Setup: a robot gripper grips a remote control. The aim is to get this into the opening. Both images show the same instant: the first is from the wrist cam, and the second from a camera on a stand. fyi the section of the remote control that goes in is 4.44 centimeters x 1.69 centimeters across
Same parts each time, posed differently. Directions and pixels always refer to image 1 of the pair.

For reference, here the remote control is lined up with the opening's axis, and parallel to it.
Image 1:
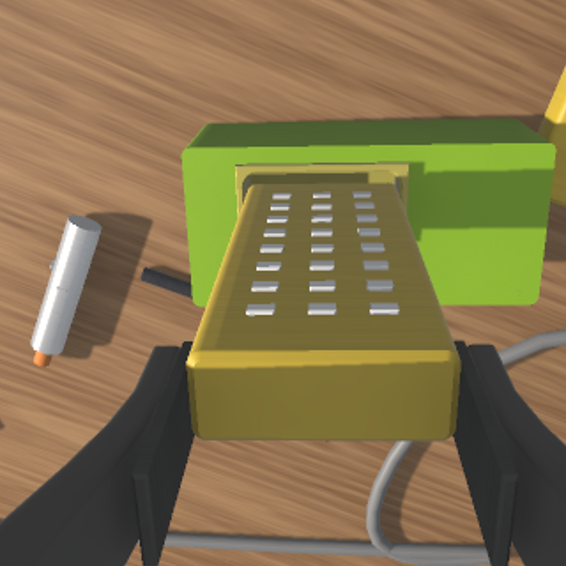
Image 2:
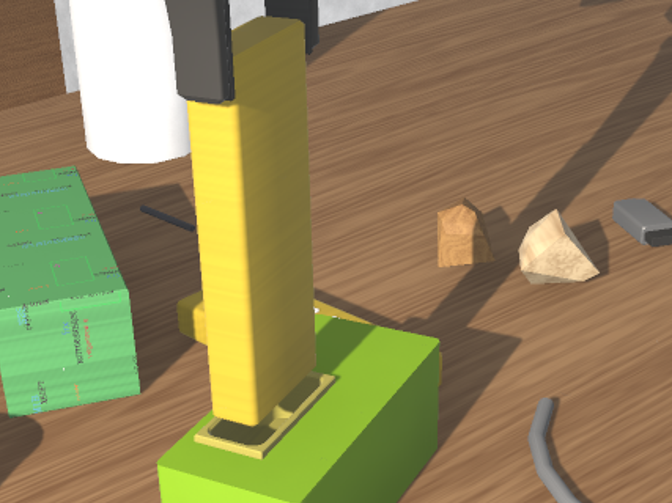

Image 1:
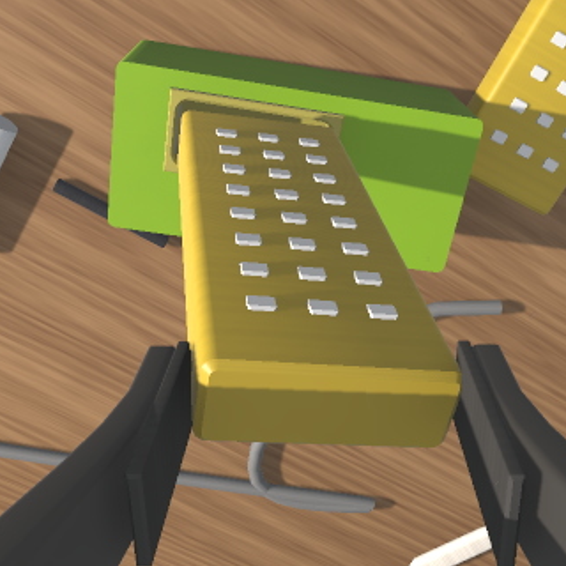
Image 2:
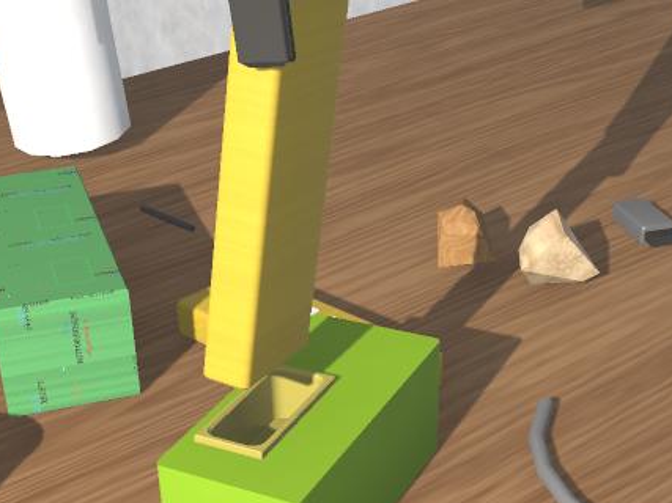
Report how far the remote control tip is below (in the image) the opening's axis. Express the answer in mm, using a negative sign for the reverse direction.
-3.4

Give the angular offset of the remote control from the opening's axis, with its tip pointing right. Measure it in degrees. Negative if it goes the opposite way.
-6

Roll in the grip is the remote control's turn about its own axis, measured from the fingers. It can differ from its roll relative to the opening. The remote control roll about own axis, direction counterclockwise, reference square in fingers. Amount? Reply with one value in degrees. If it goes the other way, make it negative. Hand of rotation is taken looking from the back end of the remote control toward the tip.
-11

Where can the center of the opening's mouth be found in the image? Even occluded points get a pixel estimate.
(252, 144)

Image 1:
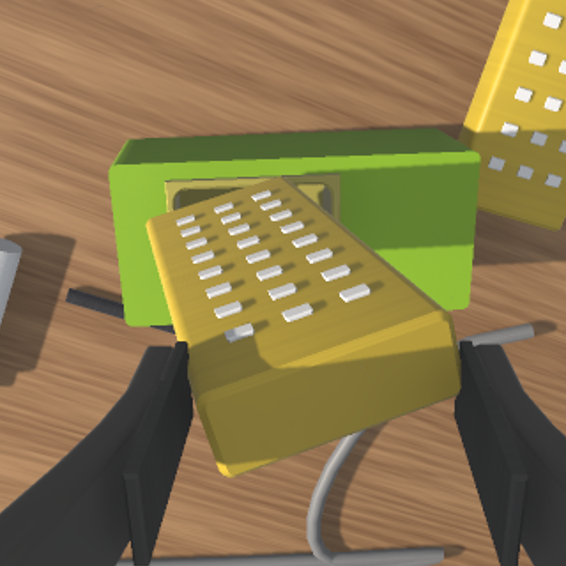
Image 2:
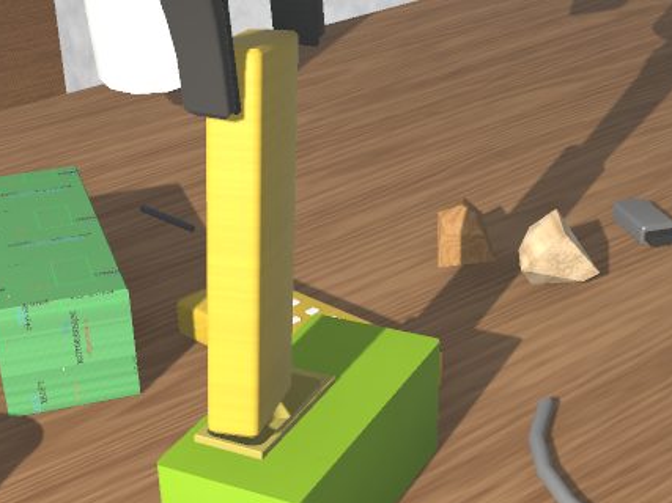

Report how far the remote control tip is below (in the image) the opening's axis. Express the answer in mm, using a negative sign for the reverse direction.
-0.2

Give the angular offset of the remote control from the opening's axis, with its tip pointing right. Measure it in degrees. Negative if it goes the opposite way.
-8

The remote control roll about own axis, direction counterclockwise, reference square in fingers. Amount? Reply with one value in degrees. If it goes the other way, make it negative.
14

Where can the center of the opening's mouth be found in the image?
(254, 219)
